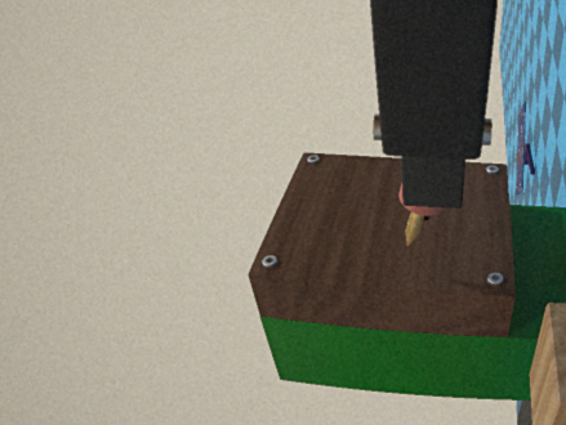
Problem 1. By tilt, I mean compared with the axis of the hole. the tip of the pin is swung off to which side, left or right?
left

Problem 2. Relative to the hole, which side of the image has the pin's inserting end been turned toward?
Left

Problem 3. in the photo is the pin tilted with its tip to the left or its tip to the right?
left

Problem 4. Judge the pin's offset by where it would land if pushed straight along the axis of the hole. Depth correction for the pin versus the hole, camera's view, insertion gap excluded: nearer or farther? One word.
farther

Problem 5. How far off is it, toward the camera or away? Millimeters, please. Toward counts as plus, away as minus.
+25 mm

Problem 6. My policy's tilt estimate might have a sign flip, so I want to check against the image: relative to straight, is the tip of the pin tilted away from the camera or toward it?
The tip is tilted away from the camera.

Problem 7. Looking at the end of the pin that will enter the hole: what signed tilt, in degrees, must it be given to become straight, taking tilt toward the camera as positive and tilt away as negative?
6°

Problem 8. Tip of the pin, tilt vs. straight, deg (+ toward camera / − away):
-6°

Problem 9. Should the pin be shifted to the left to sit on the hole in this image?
No

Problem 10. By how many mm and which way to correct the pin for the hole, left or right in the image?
5 mm right

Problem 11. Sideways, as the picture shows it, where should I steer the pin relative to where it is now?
Further right
